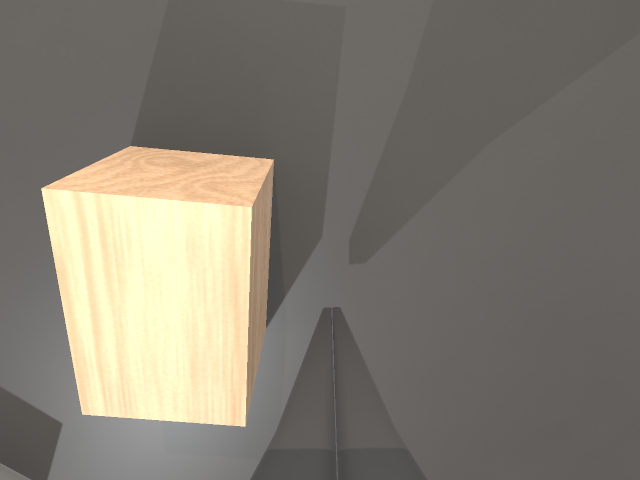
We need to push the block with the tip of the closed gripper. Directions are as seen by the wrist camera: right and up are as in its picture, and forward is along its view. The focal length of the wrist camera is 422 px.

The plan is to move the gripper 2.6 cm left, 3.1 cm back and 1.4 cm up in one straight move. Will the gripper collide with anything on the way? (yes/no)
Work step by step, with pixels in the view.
Path of the gripper's tip: (332, 317) to (195, 272)
Height above the table: 1.4 cm to 3.7 cm
After 2.1 cm, a finger hits the block at (248, 315).
Answer: yes

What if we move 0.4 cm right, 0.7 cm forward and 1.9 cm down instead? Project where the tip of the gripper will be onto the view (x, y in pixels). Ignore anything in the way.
(347, 382)

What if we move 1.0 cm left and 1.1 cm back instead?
(291, 326)

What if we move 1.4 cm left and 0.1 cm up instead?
(277, 313)
